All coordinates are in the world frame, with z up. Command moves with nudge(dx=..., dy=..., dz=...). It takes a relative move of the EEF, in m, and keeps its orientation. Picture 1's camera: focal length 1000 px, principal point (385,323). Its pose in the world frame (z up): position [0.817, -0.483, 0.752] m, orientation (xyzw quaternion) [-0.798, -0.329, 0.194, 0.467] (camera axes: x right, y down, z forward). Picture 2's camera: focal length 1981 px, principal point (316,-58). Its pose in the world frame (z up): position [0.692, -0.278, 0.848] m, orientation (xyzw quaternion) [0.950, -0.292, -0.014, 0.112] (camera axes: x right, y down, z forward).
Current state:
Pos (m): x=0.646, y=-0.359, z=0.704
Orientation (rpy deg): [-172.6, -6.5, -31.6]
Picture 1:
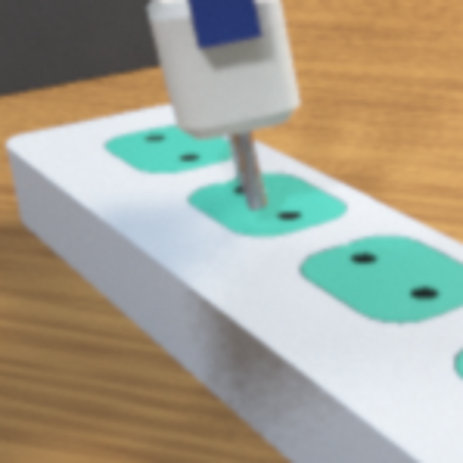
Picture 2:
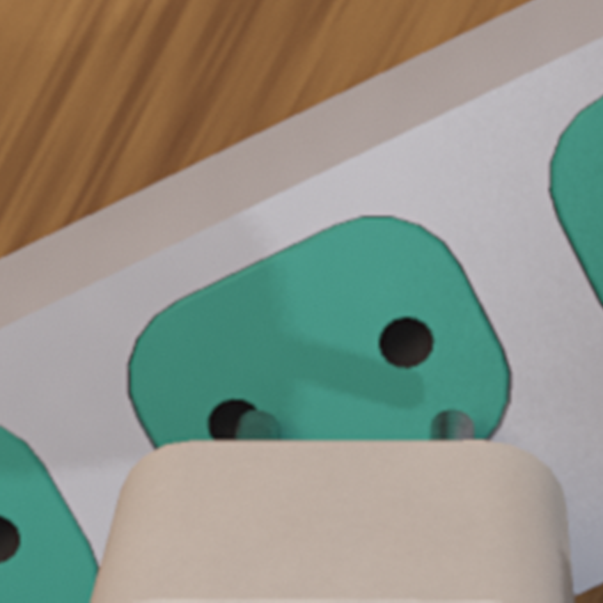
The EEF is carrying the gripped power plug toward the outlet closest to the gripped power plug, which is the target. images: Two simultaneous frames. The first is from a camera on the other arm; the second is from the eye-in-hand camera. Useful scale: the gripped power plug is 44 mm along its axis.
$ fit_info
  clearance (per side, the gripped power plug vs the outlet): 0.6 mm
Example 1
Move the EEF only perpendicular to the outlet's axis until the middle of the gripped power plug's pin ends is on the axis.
nudge(dx=-0.001, dy=0.004, dz=0.000)
